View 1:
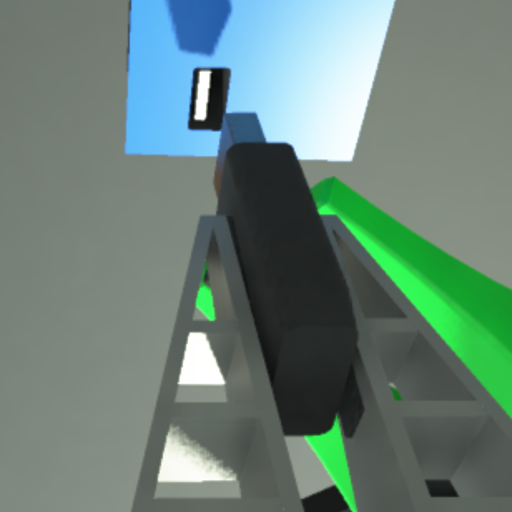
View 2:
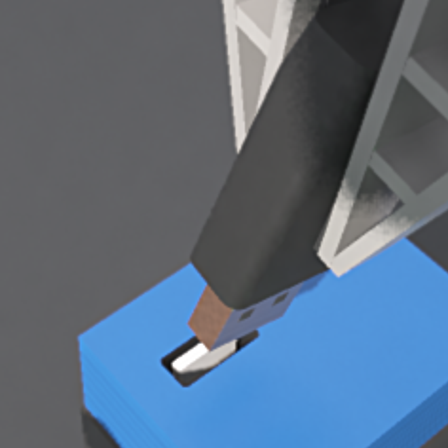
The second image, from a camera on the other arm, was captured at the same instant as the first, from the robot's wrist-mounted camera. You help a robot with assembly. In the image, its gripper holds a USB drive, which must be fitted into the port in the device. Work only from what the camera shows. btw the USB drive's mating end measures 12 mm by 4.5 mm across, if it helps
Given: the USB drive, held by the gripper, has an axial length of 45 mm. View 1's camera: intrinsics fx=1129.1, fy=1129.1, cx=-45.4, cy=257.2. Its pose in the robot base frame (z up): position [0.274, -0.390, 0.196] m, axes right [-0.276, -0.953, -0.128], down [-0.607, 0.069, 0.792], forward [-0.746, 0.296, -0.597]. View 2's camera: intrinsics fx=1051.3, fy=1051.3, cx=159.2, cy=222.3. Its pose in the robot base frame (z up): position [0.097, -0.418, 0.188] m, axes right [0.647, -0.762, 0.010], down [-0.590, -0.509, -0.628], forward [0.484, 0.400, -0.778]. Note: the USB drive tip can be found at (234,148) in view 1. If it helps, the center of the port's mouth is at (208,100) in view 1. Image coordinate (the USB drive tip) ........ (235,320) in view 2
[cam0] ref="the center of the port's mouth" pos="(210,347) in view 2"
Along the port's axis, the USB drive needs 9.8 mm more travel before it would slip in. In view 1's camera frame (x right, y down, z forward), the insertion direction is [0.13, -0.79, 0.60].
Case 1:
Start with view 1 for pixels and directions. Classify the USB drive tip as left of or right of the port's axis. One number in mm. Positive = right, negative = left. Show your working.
Tip at (234,148), port at (208,100)
Gap along the axis ≈ 9.8 mm
Pushed straight in, it lands at (232,98)
Its miss has a component of 24.0 px right
Scale that way ≈ 7.1 px/mm
Offset = 24.0 / 7.1 = 3.4 mm
So: +3.4

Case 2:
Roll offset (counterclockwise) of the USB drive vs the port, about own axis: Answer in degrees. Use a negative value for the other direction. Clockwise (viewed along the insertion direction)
-3

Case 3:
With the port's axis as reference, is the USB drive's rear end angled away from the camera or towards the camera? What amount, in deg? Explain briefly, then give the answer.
Tip at (234,148)
30 mm back along its center line: (279,289)
If it were straight, that would be at (238,326)
The difference has a component of 29.5 px towards the camera
At about 4.75 px/mm, that's 29.5 / 4.75 = 6.2 mm
Its rear end leans asin(6.2 / 30) = 12° that way, so its tip points away from the camera
So: 12° towards

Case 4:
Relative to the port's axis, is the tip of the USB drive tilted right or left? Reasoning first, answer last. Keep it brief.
Tip at (234,148)
30 mm back along its center line: (279,289)
If it were straight, that would be at (238,326)
The difference has a component of 40.0 px right
At about 8.54 px/mm, that's 40.0 / 8.54 = 4.7 mm
Its rear end leans asin(4.7 / 30) = 9° that way, so its tip points left
So: left
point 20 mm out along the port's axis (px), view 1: (209,205)
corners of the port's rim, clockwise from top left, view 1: (193,67), (231,67), (223,131), (187,130)
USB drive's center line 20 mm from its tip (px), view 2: (297,211)
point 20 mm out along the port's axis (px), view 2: (218,251)
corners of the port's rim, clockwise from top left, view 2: (157,360), (234,307), (262,334), (184,389)
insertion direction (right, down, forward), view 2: [-0.01, 0.63, 0.78]
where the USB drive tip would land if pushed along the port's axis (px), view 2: (230,363)

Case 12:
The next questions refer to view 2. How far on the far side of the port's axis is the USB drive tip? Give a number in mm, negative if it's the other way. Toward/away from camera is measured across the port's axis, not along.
-2.0

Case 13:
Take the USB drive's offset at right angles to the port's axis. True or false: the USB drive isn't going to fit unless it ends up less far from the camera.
False

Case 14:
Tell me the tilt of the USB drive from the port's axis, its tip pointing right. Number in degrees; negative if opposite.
-15

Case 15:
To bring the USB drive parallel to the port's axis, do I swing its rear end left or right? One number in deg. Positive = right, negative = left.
-15
